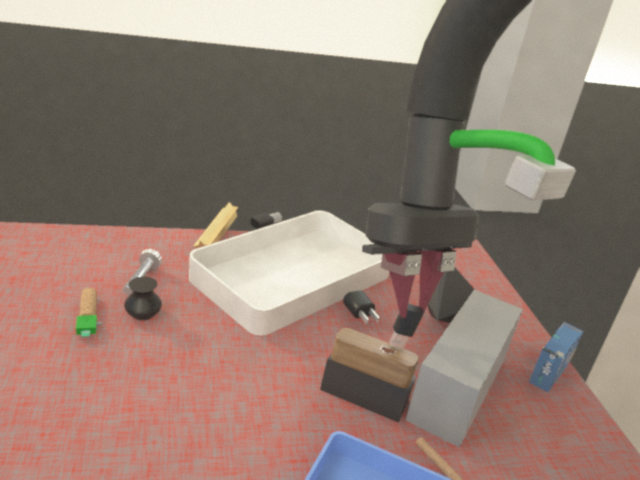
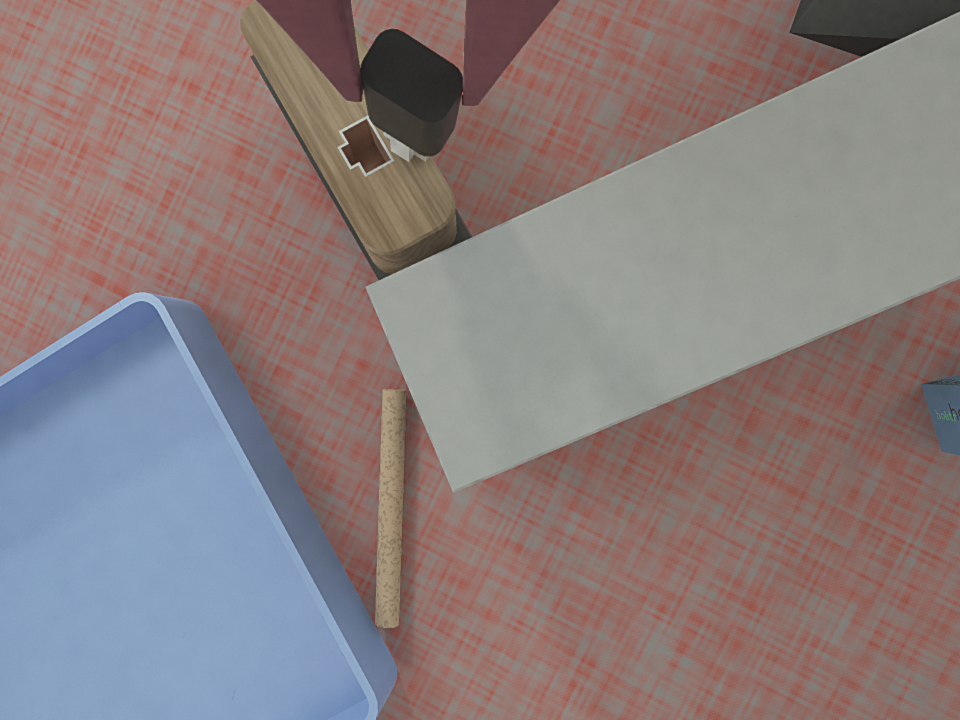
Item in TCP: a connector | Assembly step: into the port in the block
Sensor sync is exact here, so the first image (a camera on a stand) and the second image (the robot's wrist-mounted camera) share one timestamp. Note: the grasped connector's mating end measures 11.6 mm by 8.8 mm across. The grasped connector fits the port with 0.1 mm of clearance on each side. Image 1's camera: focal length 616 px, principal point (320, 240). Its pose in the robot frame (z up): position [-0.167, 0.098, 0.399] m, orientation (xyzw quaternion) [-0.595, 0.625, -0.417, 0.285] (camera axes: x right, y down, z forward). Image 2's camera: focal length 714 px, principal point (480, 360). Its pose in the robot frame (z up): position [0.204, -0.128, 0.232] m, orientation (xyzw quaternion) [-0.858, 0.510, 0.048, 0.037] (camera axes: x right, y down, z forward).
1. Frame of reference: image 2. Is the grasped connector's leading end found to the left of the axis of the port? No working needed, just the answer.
No

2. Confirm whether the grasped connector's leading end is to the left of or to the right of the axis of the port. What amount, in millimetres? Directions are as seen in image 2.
Right, 11.1 mm

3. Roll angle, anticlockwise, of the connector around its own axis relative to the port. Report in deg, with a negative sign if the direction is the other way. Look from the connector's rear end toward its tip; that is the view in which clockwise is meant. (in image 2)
29

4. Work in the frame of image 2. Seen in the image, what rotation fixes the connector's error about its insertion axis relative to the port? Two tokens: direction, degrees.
clockwise 29

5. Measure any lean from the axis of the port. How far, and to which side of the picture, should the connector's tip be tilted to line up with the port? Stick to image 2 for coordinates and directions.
3° to the right

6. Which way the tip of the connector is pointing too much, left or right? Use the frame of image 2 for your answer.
It points too much to the left.

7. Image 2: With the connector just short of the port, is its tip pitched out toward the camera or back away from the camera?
Back away from the camera

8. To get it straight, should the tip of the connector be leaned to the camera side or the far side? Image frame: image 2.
Lean it 8° to the camera side.

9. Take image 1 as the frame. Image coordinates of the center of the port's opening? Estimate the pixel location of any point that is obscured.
(388, 350)

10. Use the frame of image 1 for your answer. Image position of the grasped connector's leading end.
(395, 345)

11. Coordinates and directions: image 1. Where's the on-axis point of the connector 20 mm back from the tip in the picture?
(404, 327)

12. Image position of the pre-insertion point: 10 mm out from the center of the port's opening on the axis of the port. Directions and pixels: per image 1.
(391, 340)

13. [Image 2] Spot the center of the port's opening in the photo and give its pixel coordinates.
(366, 146)

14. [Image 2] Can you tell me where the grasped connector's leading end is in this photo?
(412, 137)

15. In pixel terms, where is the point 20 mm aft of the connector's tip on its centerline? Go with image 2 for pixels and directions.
(412, 110)

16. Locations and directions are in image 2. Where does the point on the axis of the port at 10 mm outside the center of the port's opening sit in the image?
(360, 128)

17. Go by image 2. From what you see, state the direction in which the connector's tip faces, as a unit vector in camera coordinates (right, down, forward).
[-0.10, -0.03, 1.00]

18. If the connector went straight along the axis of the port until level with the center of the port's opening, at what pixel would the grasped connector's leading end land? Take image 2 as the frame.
(412, 139)

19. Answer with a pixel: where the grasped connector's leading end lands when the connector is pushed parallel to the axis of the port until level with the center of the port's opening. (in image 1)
(395, 346)

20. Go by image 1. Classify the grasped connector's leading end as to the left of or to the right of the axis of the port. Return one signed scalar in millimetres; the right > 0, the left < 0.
5.3

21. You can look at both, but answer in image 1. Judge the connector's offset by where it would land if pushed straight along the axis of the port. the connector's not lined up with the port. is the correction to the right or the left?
to the left
